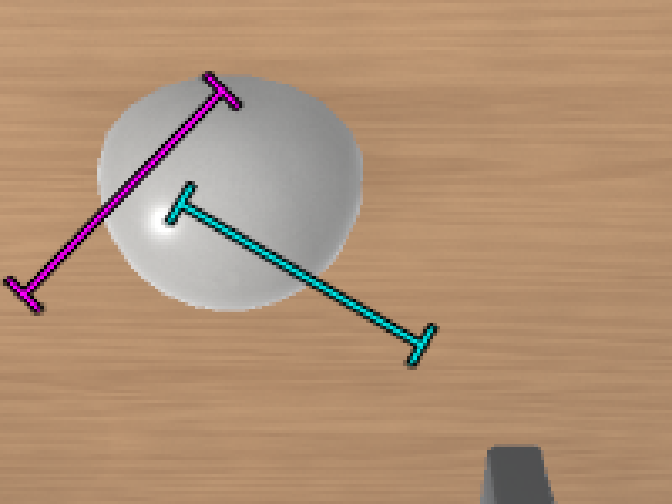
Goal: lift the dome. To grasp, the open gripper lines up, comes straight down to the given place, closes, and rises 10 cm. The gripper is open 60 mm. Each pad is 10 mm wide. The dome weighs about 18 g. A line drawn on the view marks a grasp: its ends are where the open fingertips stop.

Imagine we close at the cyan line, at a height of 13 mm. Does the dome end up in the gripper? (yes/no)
no
